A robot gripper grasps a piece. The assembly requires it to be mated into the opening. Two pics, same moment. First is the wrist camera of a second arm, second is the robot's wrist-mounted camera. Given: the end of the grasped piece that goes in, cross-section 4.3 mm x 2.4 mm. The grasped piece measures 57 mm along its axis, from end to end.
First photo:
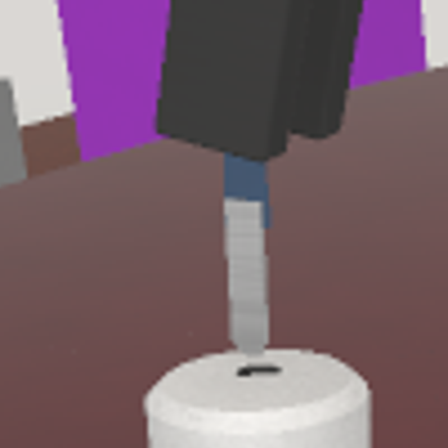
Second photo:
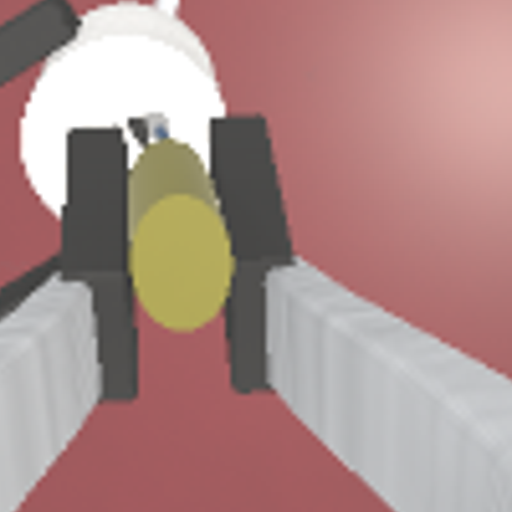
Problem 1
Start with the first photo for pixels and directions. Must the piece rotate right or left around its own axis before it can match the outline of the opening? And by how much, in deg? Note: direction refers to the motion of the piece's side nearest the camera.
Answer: Unclear from this view: probably between 15.0° right and 48.0° right. I'd look again from closer, or from another side.

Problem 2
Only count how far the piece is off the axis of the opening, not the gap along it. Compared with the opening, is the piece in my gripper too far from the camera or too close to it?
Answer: It's too far from the camera.

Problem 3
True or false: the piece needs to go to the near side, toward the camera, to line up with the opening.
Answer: True

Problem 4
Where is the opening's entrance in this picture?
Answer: [258, 370]

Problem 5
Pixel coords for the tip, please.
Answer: [254, 354]

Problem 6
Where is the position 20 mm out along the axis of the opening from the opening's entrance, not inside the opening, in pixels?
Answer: [246, 189]

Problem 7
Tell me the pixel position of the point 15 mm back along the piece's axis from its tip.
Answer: [247, 219]

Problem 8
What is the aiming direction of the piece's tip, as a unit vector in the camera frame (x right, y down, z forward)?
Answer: [0.06, 0.90, 0.44]

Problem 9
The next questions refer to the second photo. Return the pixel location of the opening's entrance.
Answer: [147, 132]

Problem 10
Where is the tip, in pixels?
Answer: [157, 125]

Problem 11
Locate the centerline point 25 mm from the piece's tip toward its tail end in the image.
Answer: [165, 173]

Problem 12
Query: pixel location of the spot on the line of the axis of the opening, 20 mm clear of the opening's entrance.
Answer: [147, 169]

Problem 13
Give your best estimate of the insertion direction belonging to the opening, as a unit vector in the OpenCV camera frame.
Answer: [0.06, -0.27, 0.96]

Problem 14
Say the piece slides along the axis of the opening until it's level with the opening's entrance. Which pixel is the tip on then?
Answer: [157, 122]

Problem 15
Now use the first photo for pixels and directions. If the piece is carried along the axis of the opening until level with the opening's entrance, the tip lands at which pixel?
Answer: [254, 365]
